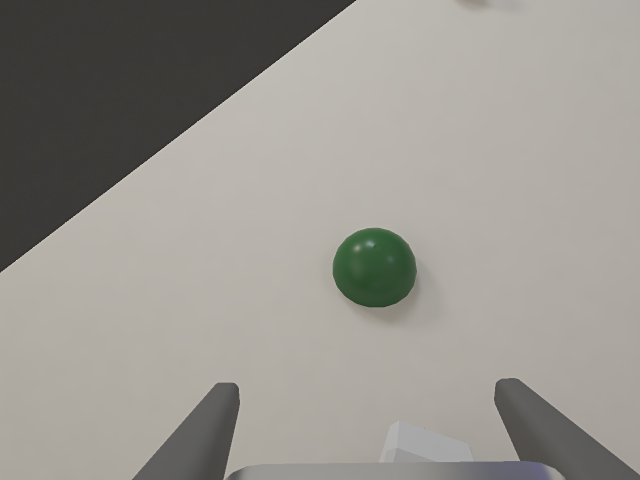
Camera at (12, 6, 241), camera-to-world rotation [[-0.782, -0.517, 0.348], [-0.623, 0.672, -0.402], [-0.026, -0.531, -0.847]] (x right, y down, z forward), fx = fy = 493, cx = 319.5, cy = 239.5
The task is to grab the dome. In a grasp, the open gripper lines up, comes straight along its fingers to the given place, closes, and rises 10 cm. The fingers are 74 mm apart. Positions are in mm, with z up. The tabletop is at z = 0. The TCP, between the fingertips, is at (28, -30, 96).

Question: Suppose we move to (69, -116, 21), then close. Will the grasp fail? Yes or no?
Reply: Yes

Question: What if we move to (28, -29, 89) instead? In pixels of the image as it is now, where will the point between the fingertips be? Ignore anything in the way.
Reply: (363, 401)

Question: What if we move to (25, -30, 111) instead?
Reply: (380, 386)

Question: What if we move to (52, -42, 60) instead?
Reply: (330, 353)

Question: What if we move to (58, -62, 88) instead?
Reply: (348, 273)

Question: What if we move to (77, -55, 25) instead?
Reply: (304, 326)

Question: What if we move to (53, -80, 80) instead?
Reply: (389, 256)

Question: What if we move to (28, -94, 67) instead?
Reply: (458, 281)

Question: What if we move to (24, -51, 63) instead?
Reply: (405, 377)
